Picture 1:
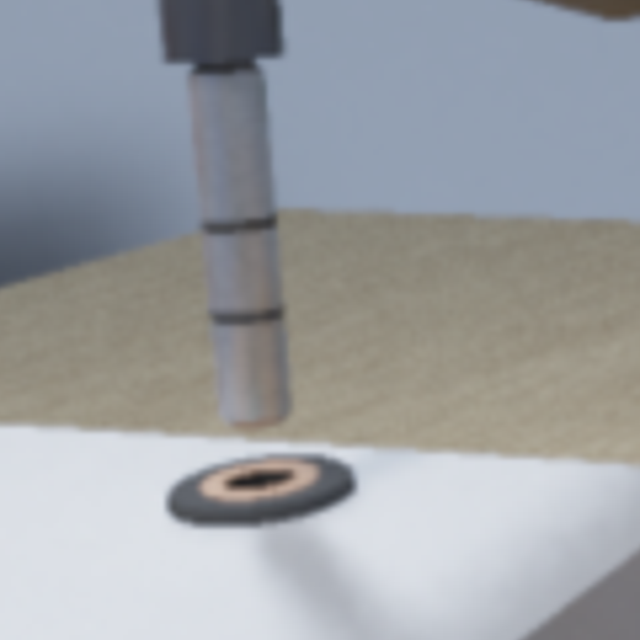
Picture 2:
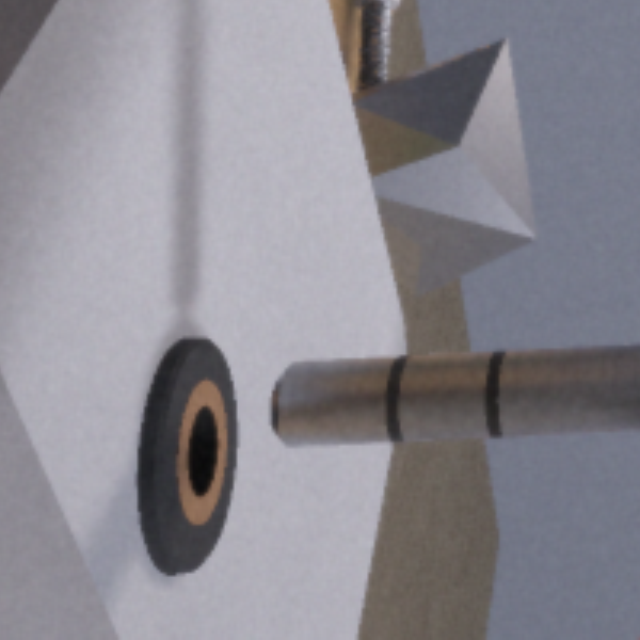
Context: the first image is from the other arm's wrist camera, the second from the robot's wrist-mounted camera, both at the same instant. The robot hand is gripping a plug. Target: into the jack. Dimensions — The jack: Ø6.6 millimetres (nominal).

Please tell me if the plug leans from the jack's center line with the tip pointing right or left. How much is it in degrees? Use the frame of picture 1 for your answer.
left, 3 degrees
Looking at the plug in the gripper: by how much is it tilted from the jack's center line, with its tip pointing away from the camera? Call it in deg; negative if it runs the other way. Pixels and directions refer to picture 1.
-3
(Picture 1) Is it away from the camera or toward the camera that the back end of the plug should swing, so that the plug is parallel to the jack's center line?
toward
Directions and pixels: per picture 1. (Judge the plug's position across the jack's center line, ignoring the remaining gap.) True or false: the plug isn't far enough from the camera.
True
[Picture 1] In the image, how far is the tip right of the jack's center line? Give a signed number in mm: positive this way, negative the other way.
0.5
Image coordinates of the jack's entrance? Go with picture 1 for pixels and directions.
(259, 480)
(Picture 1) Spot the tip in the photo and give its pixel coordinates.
(257, 423)
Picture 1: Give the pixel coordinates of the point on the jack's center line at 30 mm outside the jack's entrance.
(209, 133)
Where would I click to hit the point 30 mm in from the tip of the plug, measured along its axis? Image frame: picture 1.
(224, 60)
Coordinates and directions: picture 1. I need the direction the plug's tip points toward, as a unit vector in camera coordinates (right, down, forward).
[0.06, 0.95, 0.31]
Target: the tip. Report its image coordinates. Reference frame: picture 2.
(280, 404)
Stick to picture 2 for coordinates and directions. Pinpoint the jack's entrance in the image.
(202, 451)
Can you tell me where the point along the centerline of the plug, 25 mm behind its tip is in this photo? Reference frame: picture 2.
(603, 388)
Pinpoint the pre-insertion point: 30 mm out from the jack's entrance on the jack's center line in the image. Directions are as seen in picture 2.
(597, 410)
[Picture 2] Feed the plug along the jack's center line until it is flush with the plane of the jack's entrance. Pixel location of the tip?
(203, 412)
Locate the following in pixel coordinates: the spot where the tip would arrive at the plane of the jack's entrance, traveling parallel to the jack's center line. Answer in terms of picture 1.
(266, 488)
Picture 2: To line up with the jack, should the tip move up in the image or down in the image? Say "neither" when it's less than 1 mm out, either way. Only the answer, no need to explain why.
down
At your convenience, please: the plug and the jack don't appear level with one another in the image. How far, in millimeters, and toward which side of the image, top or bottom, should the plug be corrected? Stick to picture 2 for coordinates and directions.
Toward the bottom, 2.8 mm
